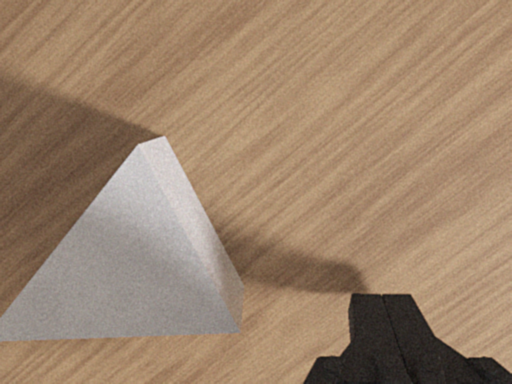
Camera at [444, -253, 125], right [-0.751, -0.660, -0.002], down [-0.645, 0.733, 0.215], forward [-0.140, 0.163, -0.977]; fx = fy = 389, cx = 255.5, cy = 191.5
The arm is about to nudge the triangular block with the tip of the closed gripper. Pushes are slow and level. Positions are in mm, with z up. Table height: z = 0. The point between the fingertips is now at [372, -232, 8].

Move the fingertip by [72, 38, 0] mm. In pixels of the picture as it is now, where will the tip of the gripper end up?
[132, 248]

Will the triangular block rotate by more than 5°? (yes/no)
yes
